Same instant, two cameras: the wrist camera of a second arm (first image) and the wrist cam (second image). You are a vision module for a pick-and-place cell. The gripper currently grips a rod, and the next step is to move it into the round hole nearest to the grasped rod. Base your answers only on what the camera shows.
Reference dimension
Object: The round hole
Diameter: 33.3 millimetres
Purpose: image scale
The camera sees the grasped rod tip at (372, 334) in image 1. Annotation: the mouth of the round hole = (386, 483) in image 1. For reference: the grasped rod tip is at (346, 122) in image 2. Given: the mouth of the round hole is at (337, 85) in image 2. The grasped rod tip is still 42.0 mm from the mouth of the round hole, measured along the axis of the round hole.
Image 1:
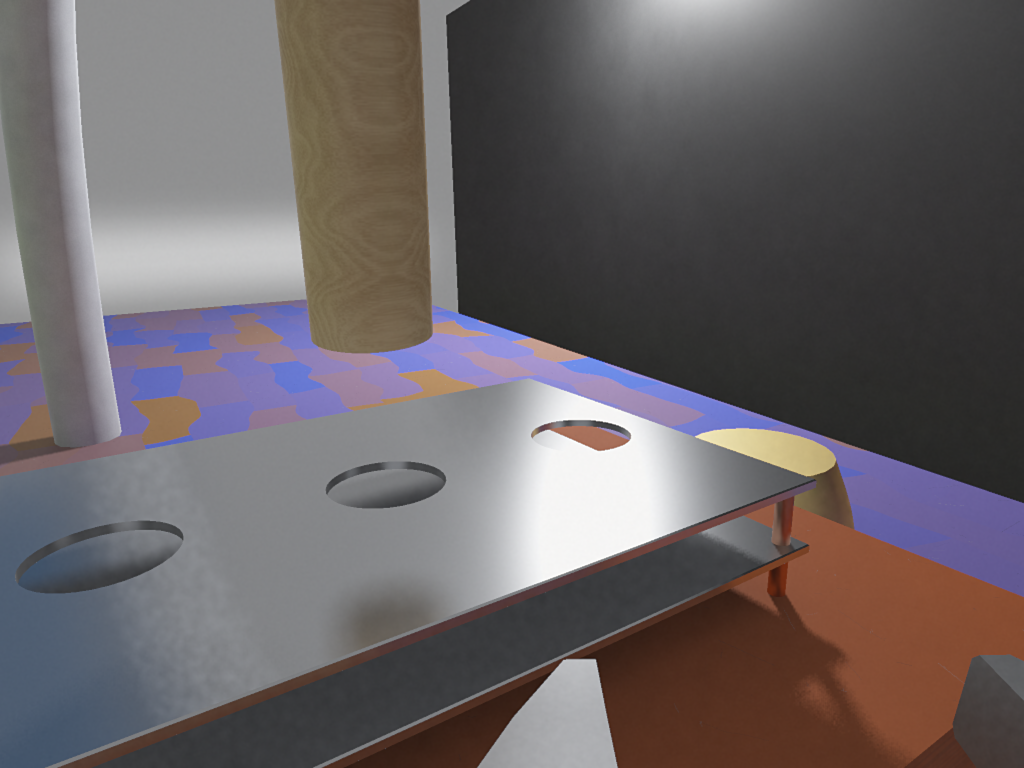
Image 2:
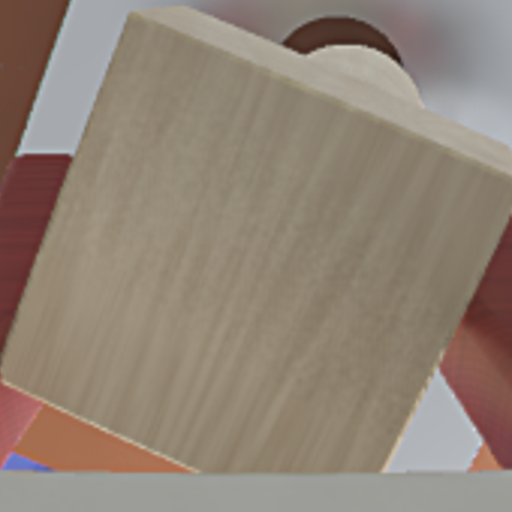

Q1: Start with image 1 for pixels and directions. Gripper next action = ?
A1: Swing the rod's tail end 7° away from the camera, pivoting on its tip. Move the rod 1 mm right and 2 mm toward the camera. Then slide it straight in.
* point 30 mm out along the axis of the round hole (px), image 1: (379, 379)
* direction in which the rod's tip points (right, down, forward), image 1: [0.00, 0.93, 0.37]
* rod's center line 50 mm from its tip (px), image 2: (324, 157)
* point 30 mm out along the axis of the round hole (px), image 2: (337, 107)
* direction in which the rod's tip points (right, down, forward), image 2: [0.16, -0.21, 0.96]
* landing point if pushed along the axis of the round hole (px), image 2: (344, 88)
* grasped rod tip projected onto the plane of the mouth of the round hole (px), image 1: (384, 480)
